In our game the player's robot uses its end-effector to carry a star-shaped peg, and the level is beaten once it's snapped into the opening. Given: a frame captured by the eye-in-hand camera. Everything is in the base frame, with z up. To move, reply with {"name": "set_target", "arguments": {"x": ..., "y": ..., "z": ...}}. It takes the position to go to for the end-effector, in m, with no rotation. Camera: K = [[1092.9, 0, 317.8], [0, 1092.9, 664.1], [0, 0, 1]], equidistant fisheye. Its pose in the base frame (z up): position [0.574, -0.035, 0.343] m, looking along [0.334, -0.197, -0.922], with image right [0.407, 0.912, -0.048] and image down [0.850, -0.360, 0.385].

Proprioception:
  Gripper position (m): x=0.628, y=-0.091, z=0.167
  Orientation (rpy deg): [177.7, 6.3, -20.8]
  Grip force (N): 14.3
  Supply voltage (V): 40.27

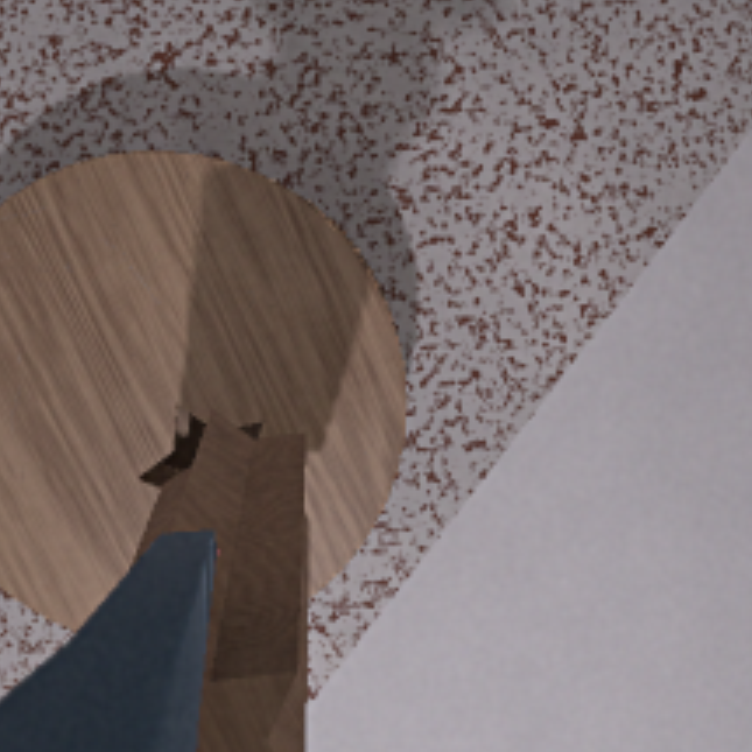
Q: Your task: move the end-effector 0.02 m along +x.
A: {"name": "set_target", "arguments": {"x": 0.648, "y": -0.091, "z": 0.167}}
